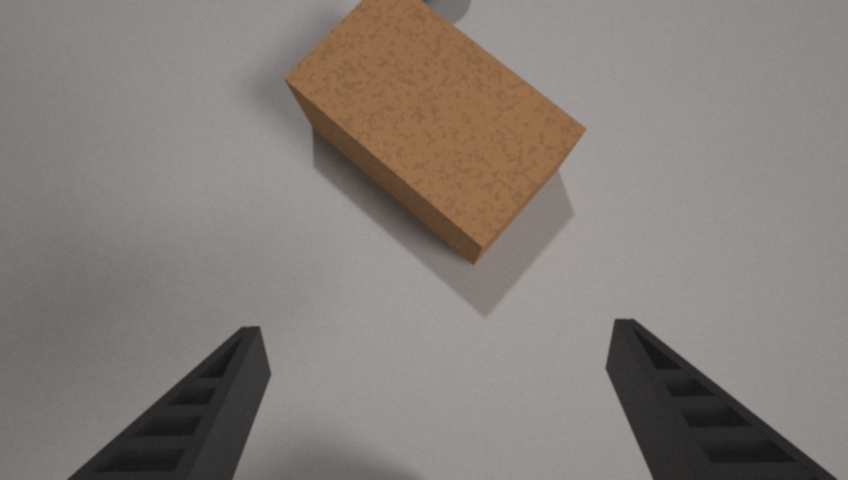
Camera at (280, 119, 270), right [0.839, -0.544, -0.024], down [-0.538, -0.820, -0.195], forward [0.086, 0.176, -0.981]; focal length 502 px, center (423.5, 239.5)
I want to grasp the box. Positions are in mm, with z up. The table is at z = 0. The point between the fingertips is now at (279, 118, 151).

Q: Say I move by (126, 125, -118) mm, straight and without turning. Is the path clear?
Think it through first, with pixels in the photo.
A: Path of the gripper's tip: (436, 347) to (506, 6)
Height above the table: 151 mm to 34 mm
After 168 mm, a finger hits the box at (414, 60).
Answer: No
